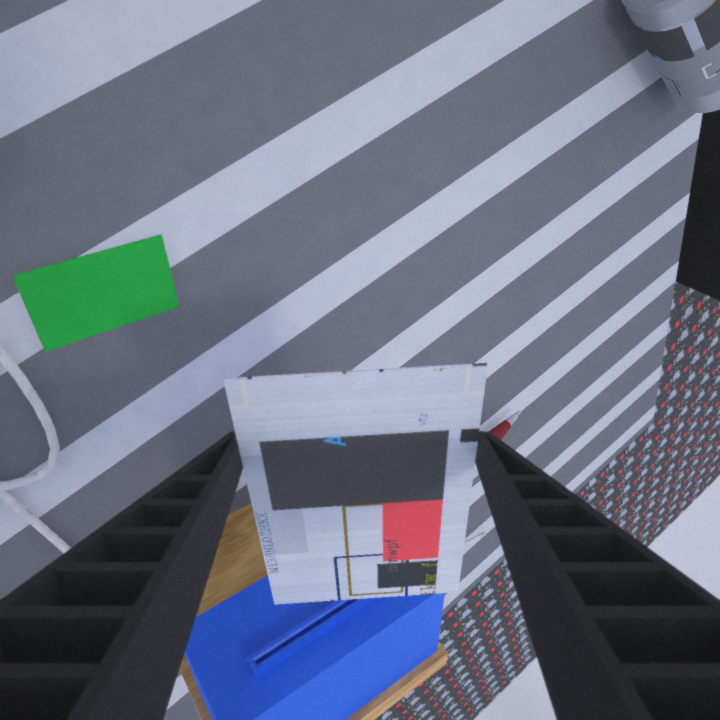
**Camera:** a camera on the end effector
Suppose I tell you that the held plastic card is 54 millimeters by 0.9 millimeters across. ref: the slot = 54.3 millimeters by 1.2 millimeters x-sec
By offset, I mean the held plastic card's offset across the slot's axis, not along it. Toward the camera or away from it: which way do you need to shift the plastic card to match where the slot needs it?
Away
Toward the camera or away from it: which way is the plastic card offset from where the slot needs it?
Toward
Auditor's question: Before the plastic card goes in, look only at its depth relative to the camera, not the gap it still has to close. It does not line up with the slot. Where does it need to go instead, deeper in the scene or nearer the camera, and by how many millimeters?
Deeper in the scene, 3.1 mm
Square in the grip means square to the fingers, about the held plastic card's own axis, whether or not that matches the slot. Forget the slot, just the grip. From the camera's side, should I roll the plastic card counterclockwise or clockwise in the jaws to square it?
clockwise
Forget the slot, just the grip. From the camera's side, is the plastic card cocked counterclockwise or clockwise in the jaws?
counterclockwise
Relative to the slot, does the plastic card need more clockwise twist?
No.
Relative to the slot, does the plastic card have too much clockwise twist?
Yes.
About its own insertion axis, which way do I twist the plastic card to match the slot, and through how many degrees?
Counterclockwise, through 32 degrees.
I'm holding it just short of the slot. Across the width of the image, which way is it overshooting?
To the right.
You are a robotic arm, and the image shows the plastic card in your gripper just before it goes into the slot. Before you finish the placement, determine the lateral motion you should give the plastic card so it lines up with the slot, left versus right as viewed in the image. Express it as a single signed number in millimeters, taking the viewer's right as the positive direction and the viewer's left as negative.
-9.9 mm
